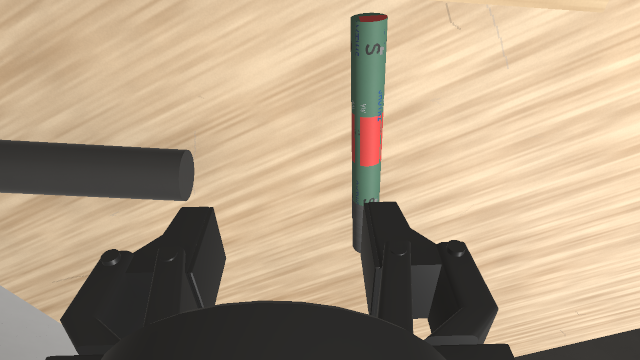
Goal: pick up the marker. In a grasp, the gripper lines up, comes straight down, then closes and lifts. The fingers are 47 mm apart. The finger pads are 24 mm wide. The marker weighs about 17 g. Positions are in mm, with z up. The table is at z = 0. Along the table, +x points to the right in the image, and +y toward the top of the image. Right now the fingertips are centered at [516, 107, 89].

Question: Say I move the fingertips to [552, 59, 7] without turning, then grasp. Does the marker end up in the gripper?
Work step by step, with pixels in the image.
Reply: Open fingertips: [322, 192] and [402, 190]
Their height above the table: 7 mm
Way in: clear.
The fingers overlap it by 9 mm from their tips.
Width at the pads: 15 mm
Once gripped, the pads press on it head-on.
Weight: about 17 g
Center of mass: [366, 154], 27 mm horizontally from the middle of where it's gripped
The pads can hold that.
Answer: Yes

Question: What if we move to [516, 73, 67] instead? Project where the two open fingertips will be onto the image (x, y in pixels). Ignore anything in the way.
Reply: [242, 253] and [351, 251]

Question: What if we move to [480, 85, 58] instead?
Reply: [158, 220] and [266, 217]

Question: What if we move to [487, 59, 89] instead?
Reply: [166, 319] and [282, 315]

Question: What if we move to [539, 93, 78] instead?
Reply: [293, 237] and [417, 234]

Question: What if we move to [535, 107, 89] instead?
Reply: [278, 233] and [419, 229]

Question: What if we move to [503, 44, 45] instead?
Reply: [231, 260] and [321, 257]
